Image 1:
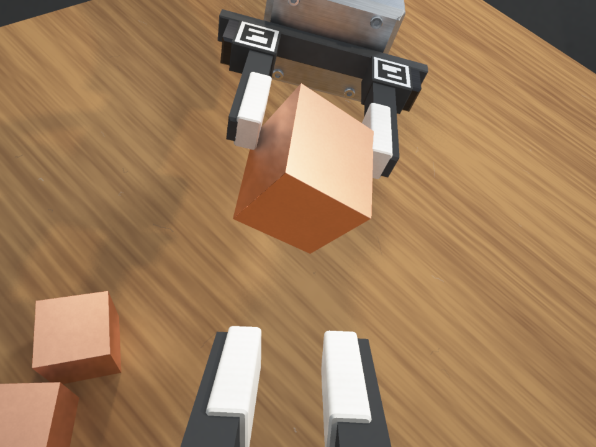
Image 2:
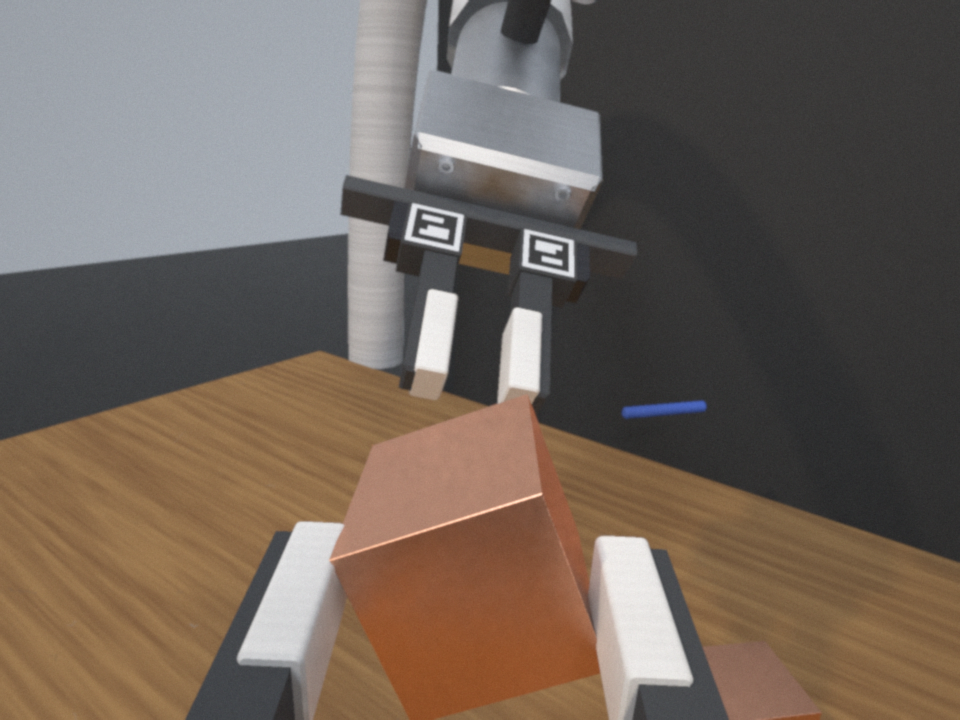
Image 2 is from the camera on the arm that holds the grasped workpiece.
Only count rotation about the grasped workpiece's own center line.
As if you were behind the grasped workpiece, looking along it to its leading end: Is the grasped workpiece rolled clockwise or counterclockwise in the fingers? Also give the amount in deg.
23° counterclockwise

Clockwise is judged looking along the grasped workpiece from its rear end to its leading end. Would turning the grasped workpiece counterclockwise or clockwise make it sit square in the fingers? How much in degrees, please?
23° clockwise
